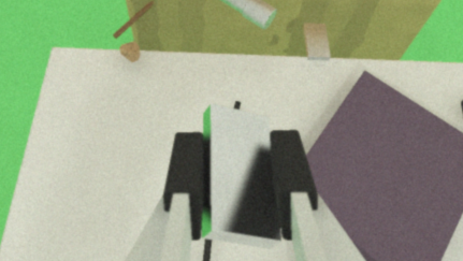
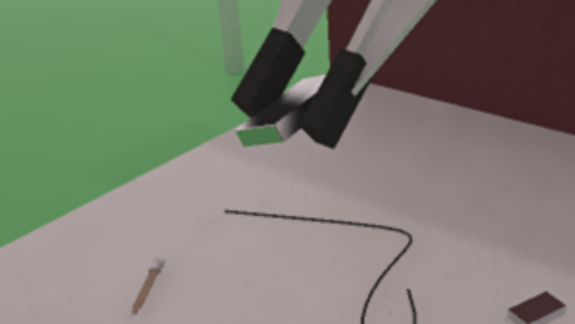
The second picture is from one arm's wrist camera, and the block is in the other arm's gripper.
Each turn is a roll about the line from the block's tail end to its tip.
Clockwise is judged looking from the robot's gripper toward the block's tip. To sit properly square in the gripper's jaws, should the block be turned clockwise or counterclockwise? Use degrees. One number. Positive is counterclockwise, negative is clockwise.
26
